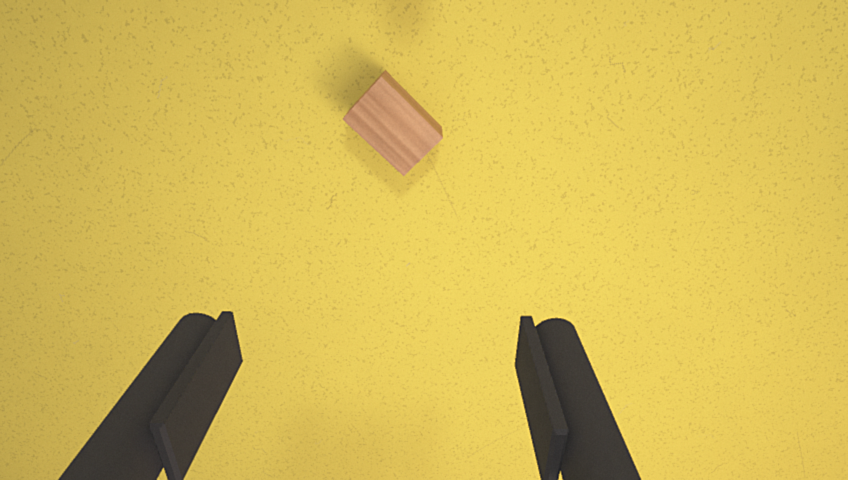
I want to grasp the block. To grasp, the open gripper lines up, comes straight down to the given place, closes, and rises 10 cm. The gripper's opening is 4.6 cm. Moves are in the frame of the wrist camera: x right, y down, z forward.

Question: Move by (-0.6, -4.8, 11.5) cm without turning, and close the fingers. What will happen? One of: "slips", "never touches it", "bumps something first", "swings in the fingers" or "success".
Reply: slips

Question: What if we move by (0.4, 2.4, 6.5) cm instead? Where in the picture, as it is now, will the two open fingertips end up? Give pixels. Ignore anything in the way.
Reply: (336, 373) and (489, 375)
